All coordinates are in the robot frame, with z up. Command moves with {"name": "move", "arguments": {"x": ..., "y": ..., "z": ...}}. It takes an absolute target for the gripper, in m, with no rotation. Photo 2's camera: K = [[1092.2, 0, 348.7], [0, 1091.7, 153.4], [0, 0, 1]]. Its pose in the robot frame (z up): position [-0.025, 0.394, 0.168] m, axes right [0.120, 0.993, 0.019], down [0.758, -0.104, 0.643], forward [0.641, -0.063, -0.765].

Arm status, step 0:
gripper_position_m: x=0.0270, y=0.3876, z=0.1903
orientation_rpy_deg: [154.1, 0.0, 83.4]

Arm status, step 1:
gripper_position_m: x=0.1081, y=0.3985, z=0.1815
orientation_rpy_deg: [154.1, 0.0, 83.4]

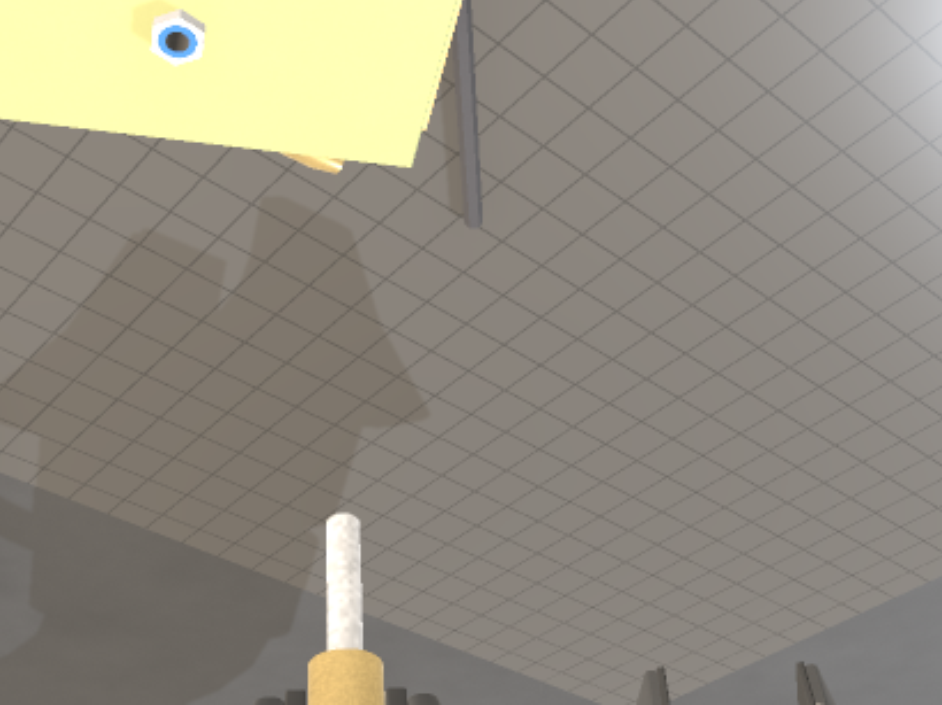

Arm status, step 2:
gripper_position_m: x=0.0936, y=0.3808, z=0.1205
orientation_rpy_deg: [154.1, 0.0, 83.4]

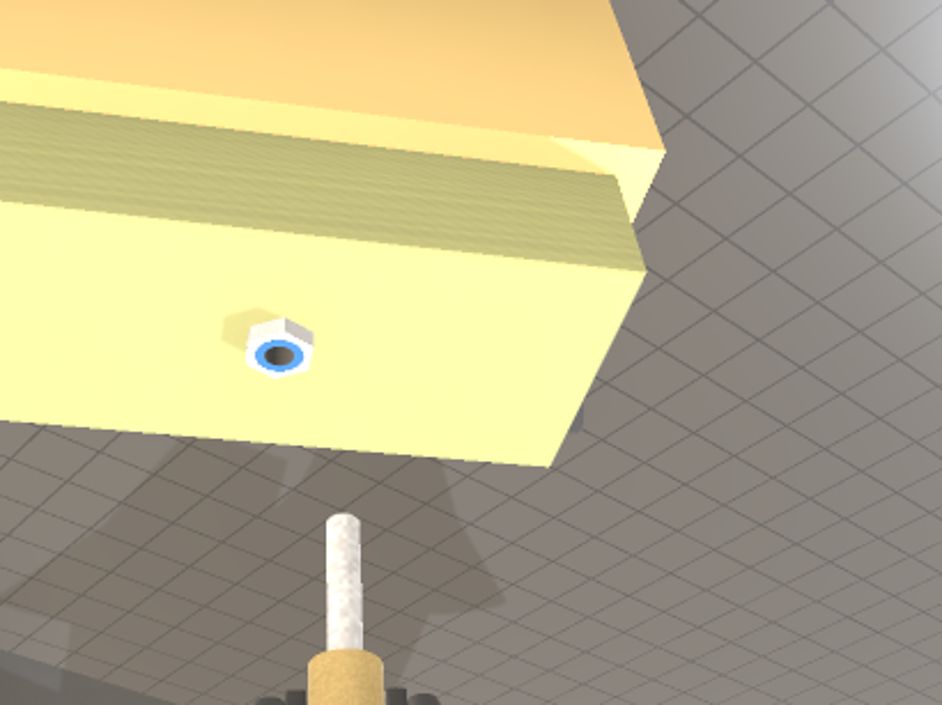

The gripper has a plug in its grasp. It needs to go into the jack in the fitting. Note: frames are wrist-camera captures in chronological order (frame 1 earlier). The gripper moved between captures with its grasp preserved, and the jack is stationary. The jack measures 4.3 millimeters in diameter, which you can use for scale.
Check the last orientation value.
[154.1, 0.0, 83.4]
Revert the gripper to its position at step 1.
{"name": "move", "arguments": {"x": 0.1081, "y": 0.3985, "z": 0.1815}}
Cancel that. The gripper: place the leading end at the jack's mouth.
{"name": "move", "arguments": {"x": 0.0941, "y": 0.3721, "z": 0.0938}}
